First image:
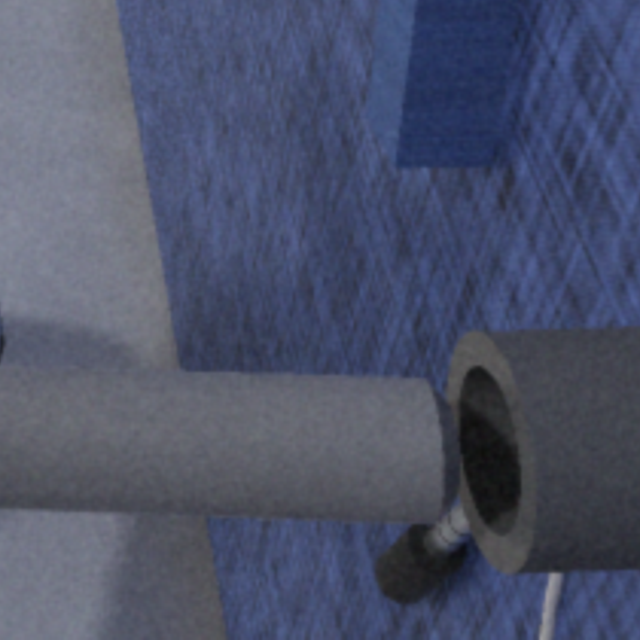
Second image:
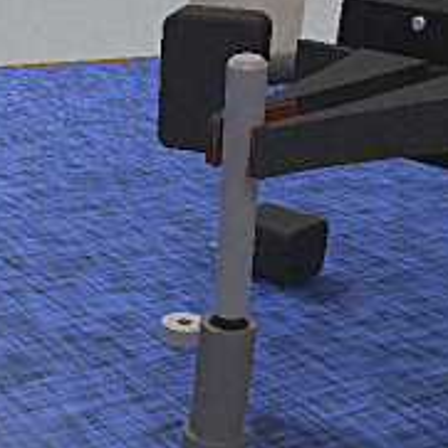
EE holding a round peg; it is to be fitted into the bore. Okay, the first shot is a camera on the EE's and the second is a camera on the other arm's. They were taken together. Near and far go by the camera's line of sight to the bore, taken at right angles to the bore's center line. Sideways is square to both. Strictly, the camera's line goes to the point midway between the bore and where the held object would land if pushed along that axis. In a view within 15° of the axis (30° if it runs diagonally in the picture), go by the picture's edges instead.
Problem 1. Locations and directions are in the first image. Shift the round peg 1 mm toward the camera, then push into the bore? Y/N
No. Tilt the round peg's tail end 3° down in the image and 6° toward the camera, pivoting on its tip. Then make that move, and guide it straight in.
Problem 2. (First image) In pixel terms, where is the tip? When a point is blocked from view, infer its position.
(448, 450)
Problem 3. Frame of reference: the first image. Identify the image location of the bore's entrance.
(487, 449)
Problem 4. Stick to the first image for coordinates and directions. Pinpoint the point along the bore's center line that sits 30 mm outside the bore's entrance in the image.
(117, 461)
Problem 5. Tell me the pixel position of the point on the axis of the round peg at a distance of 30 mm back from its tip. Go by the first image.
(76, 438)
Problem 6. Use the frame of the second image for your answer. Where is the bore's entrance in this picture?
(228, 322)
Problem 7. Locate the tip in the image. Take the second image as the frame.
(230, 314)
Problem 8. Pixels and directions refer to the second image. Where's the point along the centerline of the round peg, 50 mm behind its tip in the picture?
(240, 165)
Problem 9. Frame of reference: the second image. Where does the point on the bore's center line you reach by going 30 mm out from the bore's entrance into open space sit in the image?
(239, 233)
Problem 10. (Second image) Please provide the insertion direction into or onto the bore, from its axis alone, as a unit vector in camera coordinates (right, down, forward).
[-0.05, 0.87, 0.49]
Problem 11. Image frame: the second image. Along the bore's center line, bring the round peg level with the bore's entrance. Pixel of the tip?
(229, 323)
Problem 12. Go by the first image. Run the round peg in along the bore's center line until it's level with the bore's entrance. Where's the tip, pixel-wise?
(484, 449)
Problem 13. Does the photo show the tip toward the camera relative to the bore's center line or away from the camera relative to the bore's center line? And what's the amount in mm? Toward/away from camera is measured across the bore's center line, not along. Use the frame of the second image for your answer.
Toward, 1 mm
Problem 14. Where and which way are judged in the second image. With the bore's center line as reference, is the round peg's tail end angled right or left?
Left
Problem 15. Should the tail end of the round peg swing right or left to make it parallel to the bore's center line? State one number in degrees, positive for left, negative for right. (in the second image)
-2
